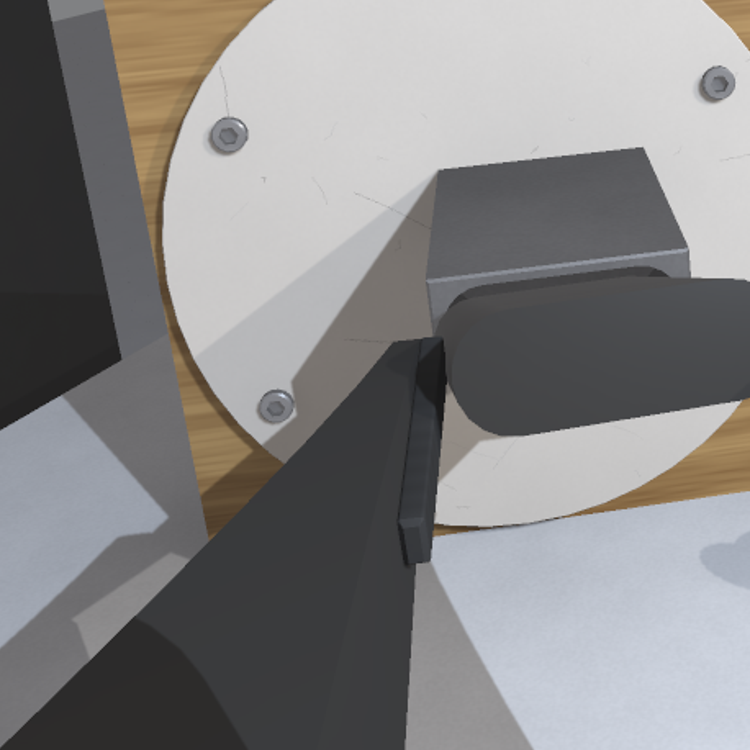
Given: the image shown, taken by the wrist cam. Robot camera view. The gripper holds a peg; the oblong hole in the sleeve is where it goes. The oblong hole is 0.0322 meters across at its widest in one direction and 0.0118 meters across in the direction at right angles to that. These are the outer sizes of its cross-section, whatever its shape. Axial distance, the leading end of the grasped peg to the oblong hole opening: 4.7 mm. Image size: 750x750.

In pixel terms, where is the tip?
(556, 330)
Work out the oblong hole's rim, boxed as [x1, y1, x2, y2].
[444, 266, 681, 366]
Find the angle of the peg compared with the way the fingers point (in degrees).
29 degrees
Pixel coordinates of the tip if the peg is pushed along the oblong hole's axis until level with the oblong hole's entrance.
(554, 315)
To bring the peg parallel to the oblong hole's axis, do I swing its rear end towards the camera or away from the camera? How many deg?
away, 20 degrees
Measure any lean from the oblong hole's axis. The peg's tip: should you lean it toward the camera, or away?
toward
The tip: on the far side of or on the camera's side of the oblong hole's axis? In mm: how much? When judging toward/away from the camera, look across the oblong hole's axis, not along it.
0 mm
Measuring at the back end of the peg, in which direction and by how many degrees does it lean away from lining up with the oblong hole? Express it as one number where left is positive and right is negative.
-7°
